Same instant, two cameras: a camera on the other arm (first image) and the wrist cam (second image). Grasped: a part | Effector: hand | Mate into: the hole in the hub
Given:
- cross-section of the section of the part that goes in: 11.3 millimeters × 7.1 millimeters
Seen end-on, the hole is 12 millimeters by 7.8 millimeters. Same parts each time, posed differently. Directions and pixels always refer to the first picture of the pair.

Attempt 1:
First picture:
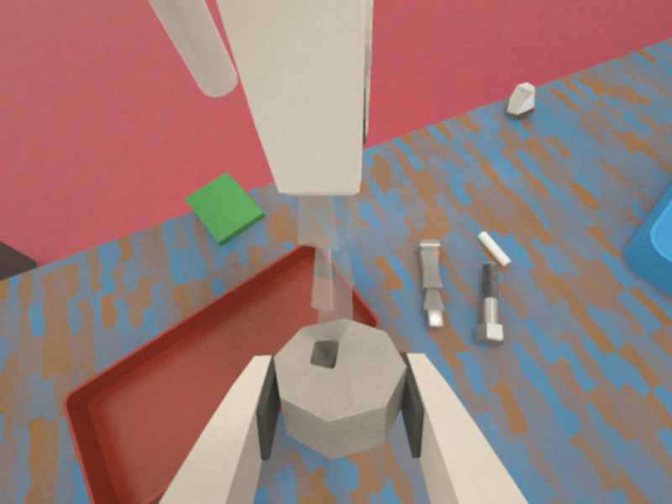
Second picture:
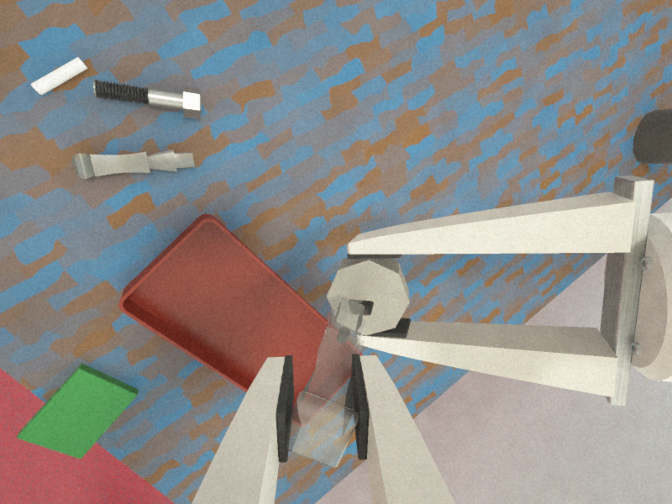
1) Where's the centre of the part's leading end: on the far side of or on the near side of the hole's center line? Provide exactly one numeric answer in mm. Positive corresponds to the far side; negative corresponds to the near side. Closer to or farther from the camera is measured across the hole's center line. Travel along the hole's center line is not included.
3.4
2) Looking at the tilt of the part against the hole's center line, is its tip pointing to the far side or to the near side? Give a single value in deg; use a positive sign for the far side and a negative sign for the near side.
0.0
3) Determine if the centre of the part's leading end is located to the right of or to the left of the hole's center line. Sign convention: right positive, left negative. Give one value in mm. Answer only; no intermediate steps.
3.7
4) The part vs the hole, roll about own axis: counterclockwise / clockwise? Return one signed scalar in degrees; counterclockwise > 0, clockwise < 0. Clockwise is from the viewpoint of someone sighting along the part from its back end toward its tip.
-17.5
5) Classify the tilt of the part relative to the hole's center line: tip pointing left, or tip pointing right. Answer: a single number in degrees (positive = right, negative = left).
0.0

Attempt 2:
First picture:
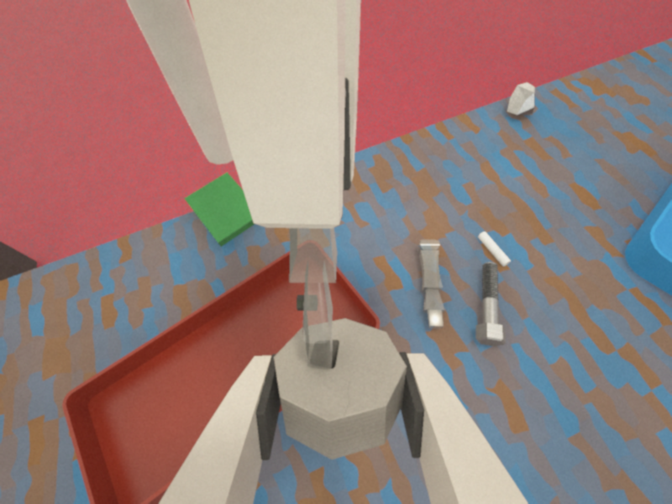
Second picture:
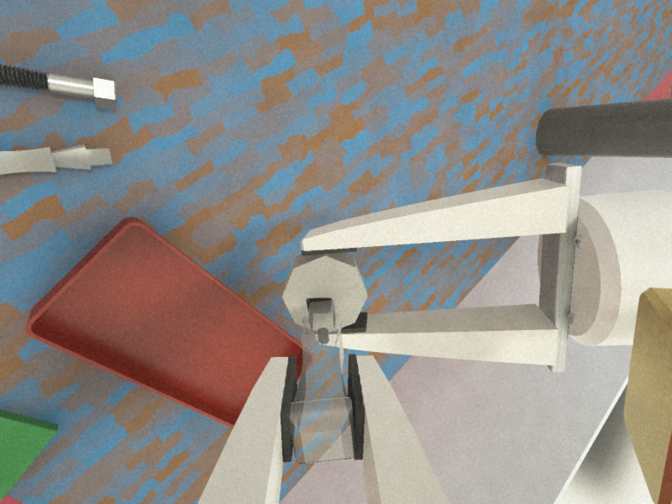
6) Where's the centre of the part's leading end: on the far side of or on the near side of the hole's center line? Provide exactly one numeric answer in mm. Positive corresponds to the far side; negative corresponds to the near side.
-1.3
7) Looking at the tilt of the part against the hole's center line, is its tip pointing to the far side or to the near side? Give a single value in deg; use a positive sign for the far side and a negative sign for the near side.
0.0
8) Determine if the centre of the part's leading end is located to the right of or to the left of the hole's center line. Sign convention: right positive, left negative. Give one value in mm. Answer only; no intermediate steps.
-1.4
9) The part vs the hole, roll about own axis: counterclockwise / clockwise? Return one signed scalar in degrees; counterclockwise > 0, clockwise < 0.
5.7
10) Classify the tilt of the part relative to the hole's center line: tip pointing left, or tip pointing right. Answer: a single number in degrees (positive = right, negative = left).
-1.0

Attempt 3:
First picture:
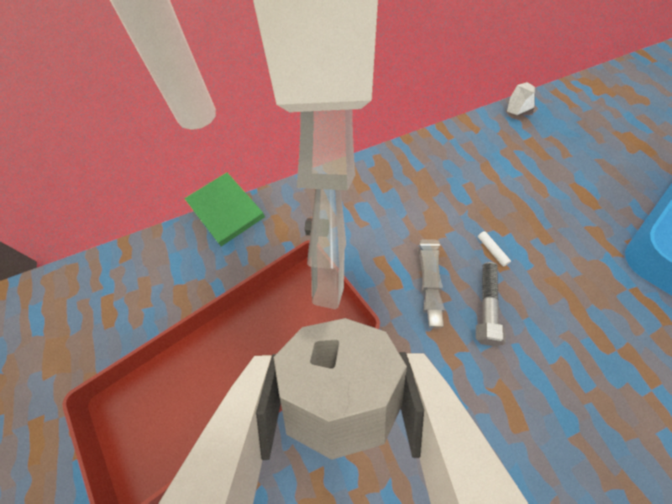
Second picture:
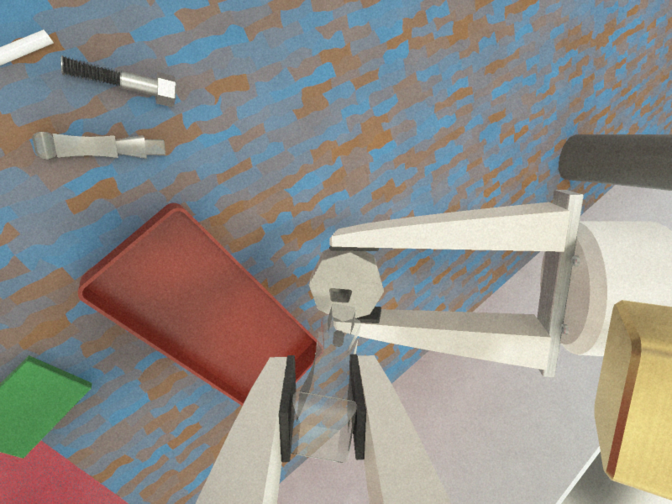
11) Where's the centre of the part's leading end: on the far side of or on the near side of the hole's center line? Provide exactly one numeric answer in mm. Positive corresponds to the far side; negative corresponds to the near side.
-1.9
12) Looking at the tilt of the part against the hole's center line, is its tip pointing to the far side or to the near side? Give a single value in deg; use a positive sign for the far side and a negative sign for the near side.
-3.9
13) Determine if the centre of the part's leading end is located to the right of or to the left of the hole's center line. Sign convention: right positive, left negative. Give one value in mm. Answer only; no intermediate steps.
2.0
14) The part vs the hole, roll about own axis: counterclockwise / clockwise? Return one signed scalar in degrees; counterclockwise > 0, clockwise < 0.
-1.6
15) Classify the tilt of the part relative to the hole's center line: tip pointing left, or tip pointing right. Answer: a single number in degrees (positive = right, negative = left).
-3.1

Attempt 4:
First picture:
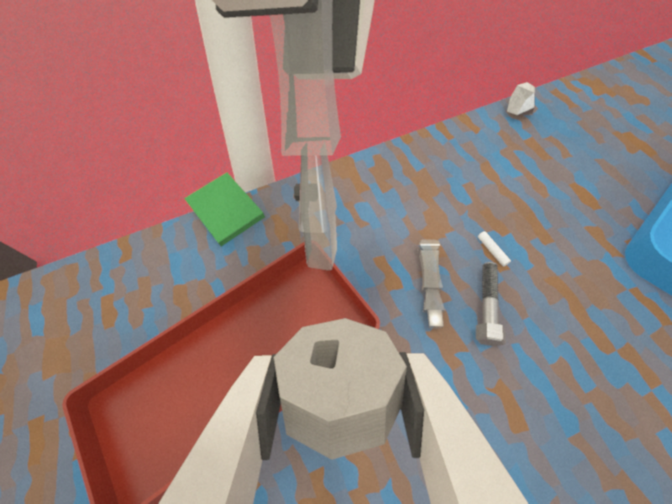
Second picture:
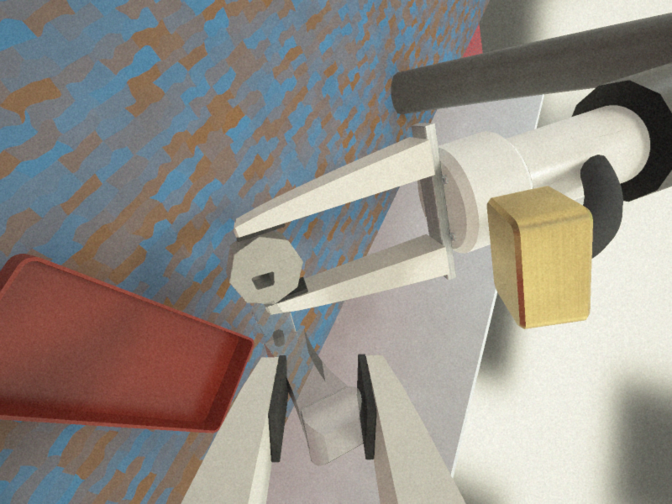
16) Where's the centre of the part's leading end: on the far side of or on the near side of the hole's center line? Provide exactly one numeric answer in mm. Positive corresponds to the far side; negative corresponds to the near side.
6.1
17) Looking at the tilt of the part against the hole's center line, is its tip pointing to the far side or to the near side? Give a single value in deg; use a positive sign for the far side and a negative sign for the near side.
3.7
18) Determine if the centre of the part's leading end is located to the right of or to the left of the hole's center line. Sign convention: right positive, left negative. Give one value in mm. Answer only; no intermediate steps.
1.2
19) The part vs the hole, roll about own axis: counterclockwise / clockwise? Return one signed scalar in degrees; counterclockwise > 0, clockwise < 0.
-0.4
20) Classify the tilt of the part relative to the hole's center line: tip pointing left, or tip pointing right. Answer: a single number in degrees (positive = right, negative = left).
0.6

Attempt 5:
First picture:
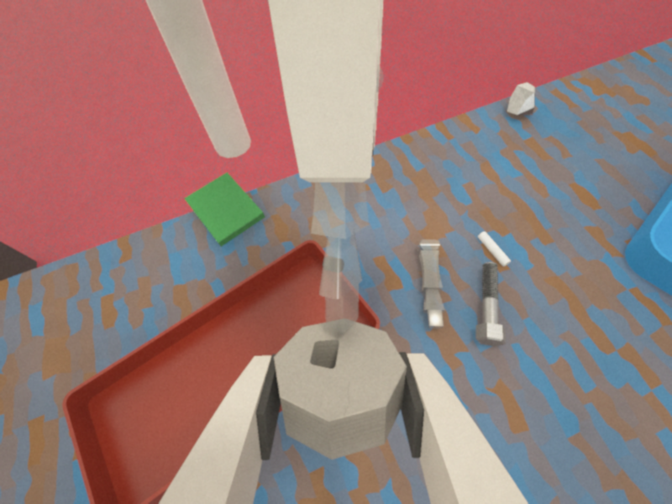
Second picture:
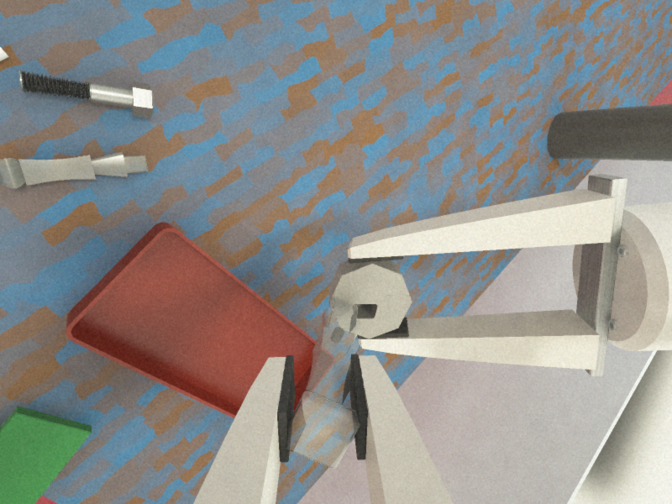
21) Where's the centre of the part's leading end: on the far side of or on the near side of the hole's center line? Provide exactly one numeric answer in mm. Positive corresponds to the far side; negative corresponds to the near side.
9.2
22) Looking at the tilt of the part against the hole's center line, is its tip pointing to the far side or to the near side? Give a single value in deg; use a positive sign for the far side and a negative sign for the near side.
-8.4
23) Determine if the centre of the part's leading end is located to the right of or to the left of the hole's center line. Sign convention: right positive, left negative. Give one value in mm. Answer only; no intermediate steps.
5.7
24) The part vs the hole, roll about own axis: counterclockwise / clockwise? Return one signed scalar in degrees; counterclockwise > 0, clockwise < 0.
-22.0
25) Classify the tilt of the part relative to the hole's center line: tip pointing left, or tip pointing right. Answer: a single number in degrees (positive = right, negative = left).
-2.1

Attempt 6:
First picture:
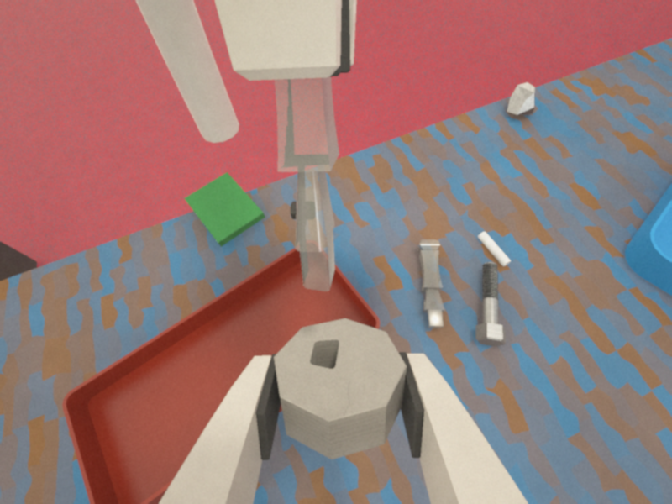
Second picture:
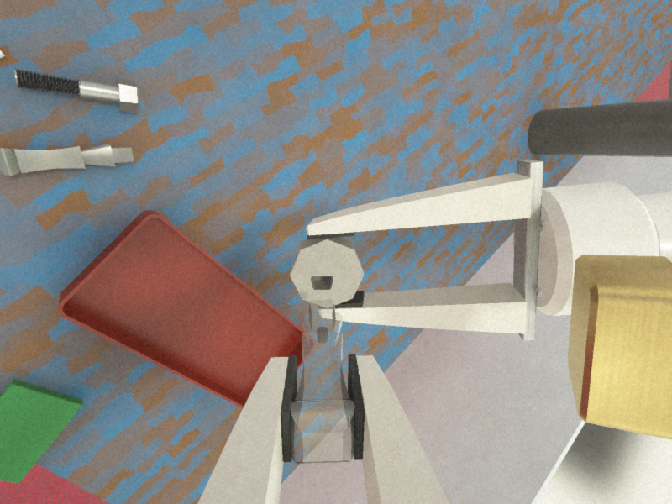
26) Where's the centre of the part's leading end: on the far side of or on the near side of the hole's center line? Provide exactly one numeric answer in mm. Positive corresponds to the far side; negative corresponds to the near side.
0.0
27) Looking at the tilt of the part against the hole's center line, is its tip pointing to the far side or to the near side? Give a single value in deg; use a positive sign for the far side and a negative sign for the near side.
0.0
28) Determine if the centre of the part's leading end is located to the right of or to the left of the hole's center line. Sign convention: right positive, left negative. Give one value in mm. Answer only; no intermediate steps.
0.0
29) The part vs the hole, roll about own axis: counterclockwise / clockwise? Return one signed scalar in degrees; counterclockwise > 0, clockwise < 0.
0.0
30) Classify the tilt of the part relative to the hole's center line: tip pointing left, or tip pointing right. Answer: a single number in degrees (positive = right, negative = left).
0.0
